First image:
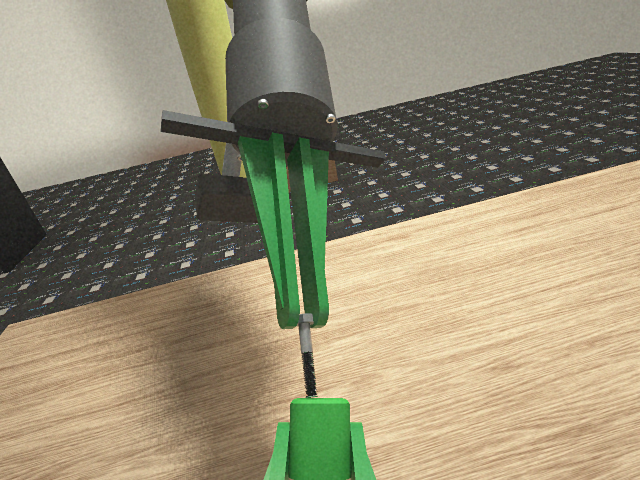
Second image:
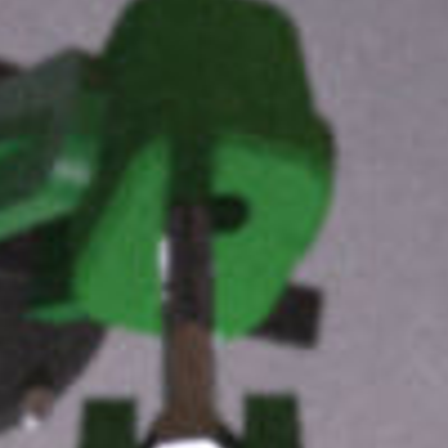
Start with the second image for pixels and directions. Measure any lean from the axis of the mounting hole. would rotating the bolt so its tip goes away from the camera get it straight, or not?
no
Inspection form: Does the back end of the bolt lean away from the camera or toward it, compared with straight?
The back end leans 7° toward the camera.
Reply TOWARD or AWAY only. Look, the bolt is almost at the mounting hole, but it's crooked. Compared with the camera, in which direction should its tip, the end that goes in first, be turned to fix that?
TOWARD
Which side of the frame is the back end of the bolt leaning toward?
Left
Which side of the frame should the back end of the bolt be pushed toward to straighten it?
Right
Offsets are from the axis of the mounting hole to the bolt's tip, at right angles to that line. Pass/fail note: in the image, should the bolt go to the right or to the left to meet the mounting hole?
To the right
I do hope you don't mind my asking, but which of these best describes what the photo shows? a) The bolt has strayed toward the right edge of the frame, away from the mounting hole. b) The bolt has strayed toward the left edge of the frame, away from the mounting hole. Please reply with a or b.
b
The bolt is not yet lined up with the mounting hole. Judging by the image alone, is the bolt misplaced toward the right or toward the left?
Toward the left
